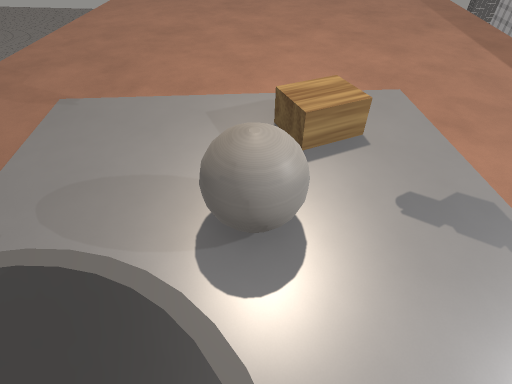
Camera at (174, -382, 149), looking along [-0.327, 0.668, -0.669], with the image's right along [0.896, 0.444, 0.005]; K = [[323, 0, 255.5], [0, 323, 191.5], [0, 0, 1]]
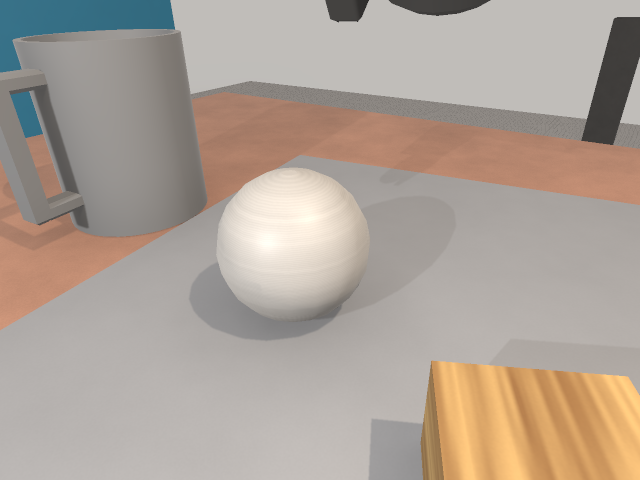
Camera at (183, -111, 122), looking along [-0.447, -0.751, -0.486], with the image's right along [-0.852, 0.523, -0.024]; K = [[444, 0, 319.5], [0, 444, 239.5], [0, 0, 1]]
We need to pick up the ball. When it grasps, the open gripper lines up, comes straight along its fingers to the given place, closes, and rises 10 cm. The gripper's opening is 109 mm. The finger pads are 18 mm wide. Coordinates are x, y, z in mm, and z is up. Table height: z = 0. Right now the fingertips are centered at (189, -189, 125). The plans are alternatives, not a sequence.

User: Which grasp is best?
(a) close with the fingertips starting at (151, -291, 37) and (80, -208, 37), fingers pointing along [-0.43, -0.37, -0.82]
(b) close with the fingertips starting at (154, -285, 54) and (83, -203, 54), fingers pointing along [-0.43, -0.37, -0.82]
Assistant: (a)

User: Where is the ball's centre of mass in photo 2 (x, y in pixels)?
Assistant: (293, 244)

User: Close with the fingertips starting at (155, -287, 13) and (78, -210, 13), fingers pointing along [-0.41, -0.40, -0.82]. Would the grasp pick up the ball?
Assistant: Yes.

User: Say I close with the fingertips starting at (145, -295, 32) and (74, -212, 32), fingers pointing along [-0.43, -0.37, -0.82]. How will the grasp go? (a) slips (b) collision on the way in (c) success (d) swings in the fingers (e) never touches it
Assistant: c

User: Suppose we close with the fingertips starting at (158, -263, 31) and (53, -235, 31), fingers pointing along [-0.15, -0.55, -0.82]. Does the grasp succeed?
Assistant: Yes.

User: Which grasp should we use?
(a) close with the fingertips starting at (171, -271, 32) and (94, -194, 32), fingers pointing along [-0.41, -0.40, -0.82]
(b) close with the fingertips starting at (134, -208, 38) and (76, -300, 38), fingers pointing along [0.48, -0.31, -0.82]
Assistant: (b)

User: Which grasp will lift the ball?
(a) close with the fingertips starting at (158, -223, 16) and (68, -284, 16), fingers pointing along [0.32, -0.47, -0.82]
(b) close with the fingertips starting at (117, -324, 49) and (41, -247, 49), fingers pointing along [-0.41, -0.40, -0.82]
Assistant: (a)
